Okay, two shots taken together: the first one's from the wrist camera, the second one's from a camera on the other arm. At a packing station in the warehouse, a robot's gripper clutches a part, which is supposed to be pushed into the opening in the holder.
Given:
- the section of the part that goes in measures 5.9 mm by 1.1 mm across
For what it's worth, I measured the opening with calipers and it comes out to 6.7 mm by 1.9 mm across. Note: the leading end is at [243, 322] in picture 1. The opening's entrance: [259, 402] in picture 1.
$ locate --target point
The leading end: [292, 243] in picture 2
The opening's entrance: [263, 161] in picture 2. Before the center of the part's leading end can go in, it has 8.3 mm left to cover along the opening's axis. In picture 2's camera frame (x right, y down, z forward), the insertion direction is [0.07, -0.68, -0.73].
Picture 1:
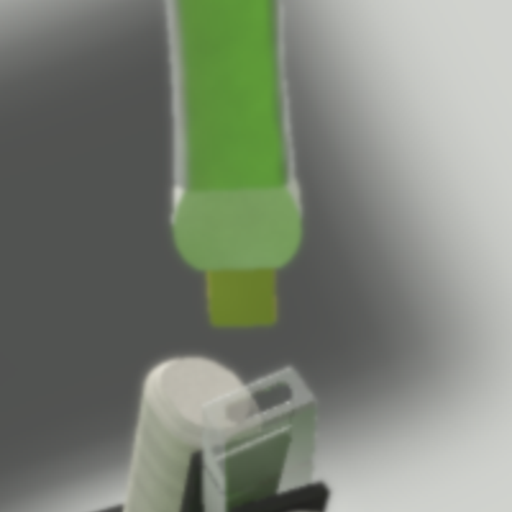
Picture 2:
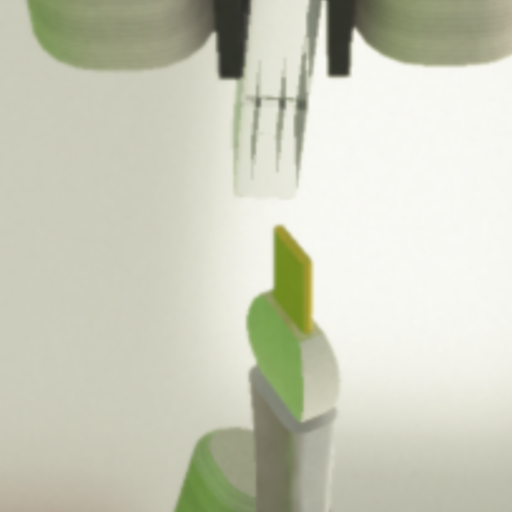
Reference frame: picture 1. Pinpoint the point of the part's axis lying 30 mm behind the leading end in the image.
[227, 49]
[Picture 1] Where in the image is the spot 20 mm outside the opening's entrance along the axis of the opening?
[263, 258]
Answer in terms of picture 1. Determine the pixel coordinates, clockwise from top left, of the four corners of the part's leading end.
[210, 318], [275, 316], [276, 325], [210, 327]
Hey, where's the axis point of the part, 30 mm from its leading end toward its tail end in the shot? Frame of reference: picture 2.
[292, 478]
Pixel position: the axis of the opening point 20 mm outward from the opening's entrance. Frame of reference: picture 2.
[243, 341]
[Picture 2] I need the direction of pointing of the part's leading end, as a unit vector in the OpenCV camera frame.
[-0.02, -0.69, -0.73]
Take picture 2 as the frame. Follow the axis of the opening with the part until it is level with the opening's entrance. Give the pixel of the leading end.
[303, 164]
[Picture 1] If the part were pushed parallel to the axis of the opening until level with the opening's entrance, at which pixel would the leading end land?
[242, 378]
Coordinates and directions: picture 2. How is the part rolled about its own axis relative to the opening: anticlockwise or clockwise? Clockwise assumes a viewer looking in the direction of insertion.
Clockwise
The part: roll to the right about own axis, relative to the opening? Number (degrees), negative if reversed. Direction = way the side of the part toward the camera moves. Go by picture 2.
27
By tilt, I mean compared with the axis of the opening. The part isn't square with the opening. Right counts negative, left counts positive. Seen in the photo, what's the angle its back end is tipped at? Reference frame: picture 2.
-6°
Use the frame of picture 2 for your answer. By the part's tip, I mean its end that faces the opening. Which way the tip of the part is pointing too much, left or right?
It points too much to the left.
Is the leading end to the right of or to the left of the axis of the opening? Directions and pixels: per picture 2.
Right
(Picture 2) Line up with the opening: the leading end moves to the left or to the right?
Left
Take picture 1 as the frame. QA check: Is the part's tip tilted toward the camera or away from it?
The tip is tilted 5° toward the camera.
